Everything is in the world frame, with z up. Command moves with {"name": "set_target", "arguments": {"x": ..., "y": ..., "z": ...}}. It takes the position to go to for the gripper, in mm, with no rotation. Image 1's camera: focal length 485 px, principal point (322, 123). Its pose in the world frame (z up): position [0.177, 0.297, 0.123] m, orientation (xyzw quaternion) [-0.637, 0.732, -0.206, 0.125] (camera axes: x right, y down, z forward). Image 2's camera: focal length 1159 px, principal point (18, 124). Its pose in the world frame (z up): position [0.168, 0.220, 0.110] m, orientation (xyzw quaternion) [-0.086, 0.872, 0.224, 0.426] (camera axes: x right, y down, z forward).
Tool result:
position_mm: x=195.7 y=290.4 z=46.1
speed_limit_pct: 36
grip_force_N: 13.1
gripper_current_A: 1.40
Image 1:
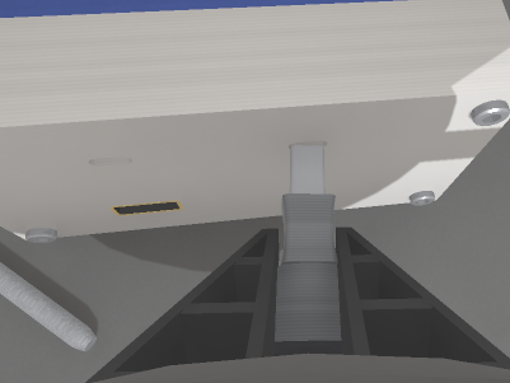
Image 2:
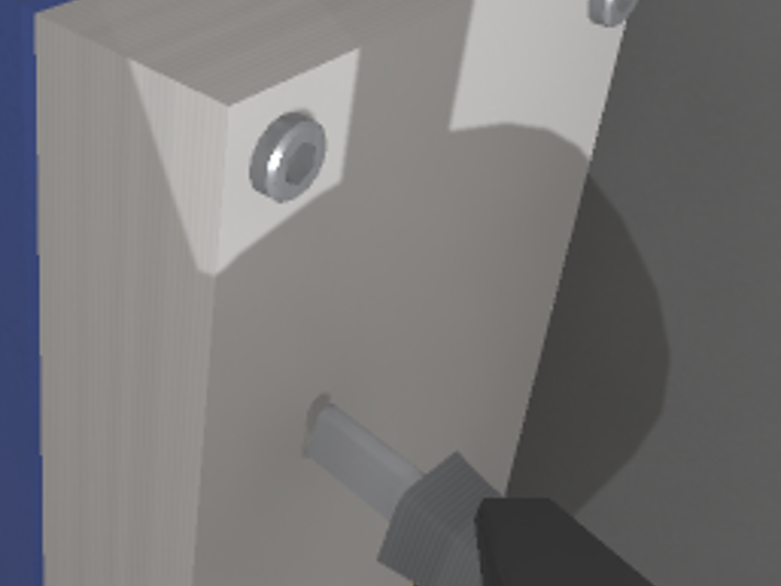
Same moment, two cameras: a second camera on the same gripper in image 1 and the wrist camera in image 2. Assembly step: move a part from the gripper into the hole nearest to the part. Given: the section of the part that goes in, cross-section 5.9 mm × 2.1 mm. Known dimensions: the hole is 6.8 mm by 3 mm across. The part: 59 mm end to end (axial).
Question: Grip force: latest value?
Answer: 13.1 N

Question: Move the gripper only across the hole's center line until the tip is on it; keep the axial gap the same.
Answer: {"name": "set_target", "arguments": {"x": 195.7, "y": 290.2, "z": 46.2}}
